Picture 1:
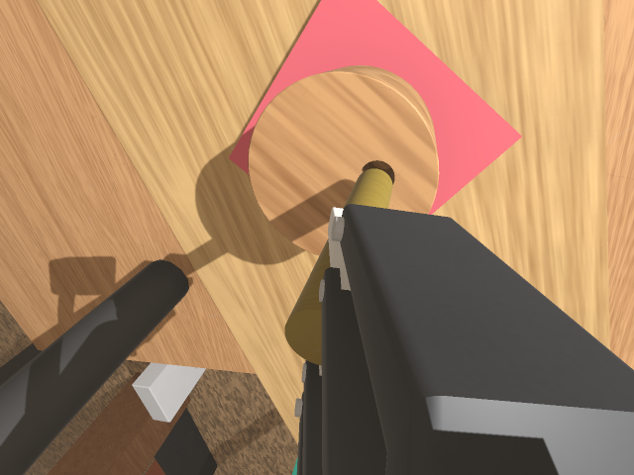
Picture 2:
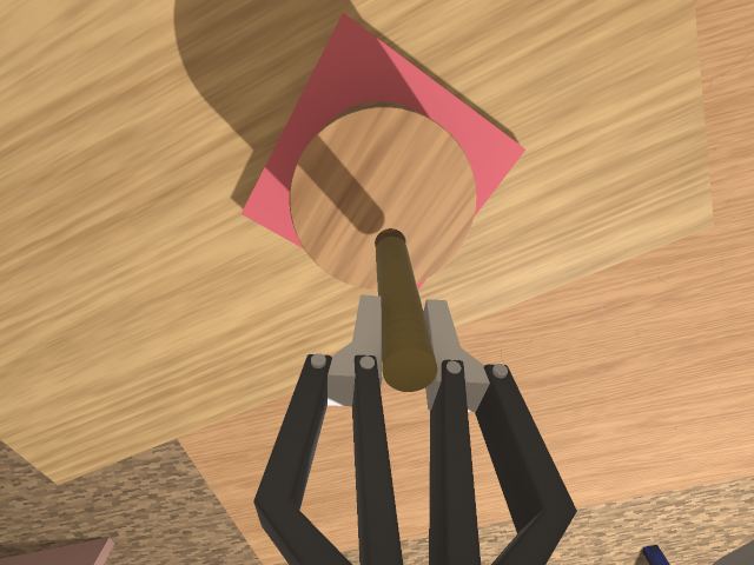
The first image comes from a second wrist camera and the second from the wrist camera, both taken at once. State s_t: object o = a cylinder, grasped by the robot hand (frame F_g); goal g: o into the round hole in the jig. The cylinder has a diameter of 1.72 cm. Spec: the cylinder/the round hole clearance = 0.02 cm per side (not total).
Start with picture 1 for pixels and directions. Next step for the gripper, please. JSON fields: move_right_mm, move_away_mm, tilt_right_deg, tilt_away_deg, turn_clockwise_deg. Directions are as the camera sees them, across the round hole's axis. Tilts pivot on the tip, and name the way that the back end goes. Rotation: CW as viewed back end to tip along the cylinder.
{"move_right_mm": -0.1, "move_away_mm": 0.0, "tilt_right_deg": 0, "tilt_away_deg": 0, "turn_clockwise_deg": 0}
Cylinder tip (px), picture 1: (374, 186)
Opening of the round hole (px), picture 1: (376, 177)
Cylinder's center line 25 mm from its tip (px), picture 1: (366, 207)
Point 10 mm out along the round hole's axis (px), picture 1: (374, 184)
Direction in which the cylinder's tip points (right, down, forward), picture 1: [0.26, -0.48, 0.84]
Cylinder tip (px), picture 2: (391, 251)
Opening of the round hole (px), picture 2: (390, 243)
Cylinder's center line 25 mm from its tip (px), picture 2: (394, 271)
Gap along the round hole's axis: 12.1 mm
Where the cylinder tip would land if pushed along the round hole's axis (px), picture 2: (390, 243)
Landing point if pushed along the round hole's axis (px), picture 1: (377, 177)
